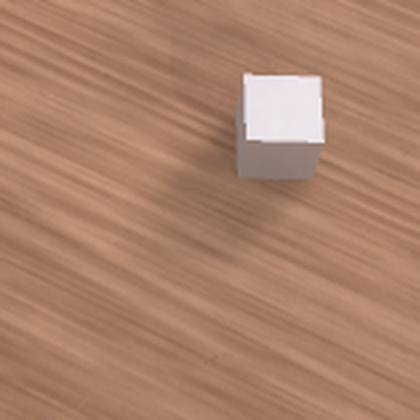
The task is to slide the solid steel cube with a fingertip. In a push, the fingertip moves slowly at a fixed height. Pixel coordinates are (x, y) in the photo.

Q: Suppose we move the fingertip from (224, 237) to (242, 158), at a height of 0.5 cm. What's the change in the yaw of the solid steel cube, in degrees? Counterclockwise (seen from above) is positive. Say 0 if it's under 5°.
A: -34
